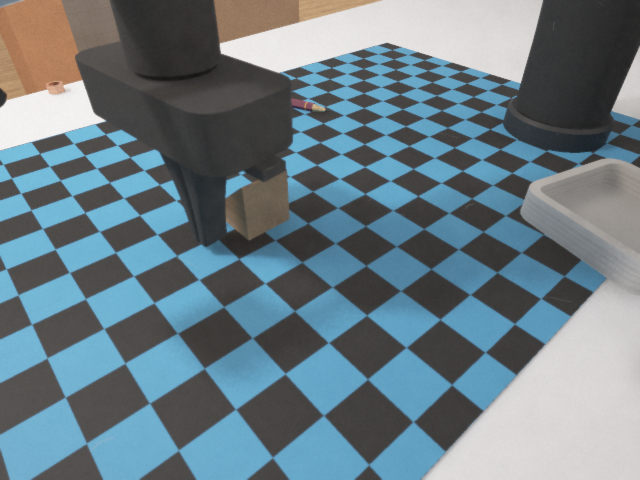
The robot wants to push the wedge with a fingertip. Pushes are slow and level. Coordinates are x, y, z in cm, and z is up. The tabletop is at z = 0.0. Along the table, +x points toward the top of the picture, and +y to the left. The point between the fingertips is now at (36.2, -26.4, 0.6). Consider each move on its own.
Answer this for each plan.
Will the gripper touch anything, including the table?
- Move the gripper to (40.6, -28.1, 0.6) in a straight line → Yes
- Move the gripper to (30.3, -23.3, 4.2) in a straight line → No
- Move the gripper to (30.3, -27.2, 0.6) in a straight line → No
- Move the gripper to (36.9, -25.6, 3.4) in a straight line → No
